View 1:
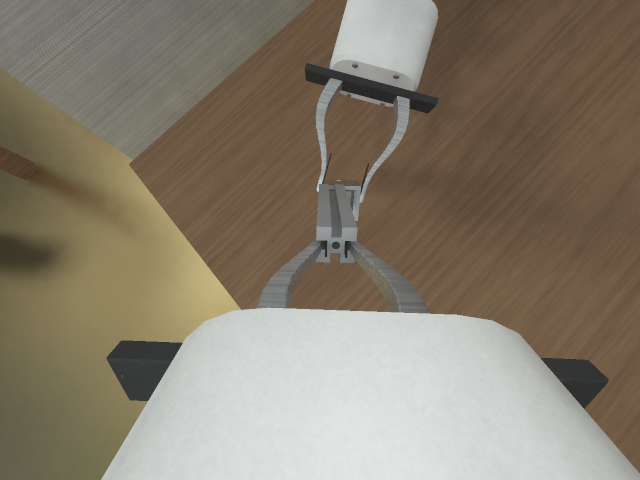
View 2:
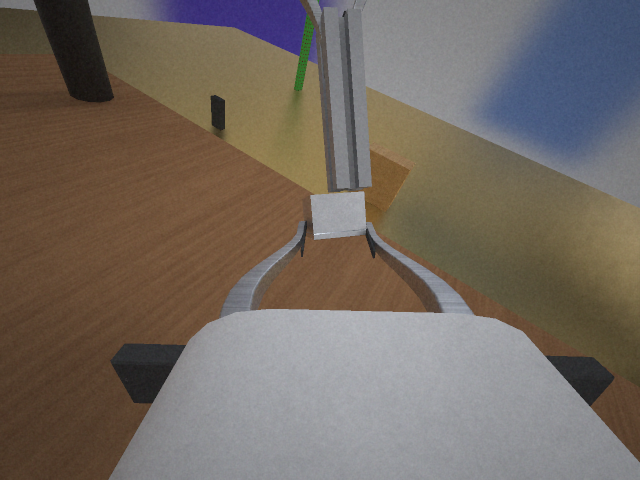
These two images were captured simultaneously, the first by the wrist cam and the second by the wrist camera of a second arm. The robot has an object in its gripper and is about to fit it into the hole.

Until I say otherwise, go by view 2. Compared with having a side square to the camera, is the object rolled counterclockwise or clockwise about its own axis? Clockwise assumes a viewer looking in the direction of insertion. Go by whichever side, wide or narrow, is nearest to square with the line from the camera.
Counterclockwise
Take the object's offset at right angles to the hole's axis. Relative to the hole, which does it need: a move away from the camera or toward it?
away
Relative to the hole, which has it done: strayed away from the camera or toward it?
toward
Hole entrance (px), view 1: [341, 203]
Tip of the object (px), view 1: [330, 196]
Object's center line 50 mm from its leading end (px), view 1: [333, 217]
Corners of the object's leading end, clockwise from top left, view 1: [319, 183], [343, 184], [342, 207], [318, 207]
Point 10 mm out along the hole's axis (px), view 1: [342, 207]
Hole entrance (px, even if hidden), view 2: [330, 195]
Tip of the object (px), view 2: [348, 189]
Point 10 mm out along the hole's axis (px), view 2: [329, 178]
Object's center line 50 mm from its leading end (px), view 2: [342, 100]
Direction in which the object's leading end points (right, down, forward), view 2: [0.08, 0.99, 0.09]
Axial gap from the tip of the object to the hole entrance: 2 mm
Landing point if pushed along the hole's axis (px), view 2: [349, 193]
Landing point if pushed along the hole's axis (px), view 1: [330, 195]
